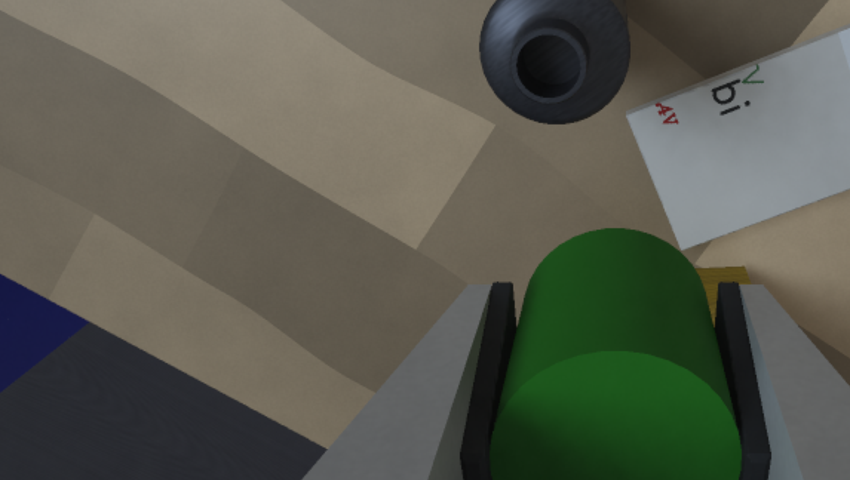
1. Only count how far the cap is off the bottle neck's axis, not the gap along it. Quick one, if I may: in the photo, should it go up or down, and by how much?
Up, 15.5 mm
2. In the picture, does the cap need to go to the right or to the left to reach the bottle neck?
It needs to go to the left.
